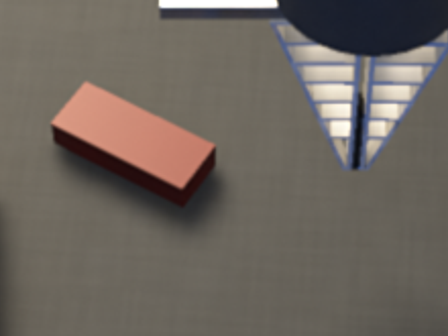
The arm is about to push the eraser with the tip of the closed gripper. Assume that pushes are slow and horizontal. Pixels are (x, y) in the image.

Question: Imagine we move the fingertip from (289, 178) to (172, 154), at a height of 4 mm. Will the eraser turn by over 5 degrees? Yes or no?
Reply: No
